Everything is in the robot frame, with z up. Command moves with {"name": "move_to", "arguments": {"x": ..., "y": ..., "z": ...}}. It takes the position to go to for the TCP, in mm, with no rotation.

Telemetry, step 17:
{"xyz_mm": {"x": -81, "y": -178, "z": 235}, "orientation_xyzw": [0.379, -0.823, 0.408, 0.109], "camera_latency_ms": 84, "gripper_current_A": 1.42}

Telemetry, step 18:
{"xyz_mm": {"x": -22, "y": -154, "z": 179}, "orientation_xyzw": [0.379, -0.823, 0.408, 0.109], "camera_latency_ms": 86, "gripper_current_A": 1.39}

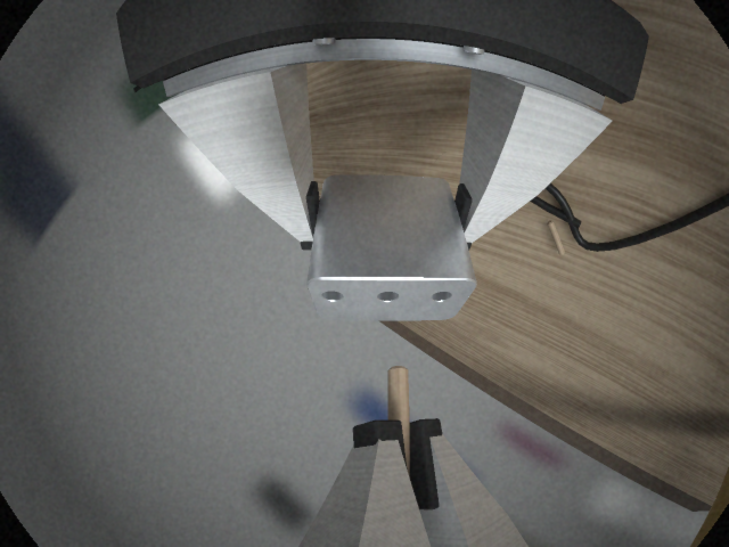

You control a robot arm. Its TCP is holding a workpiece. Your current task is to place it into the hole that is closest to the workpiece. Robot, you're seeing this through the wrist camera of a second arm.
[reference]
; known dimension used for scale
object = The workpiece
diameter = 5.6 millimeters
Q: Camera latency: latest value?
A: 86 ms
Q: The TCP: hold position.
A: {"name": "move_to", "arguments": {"x": -22, "y": -154, "z": 179}}
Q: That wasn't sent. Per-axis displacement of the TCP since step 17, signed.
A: {"x": 59, "y": 24, "z": -56}
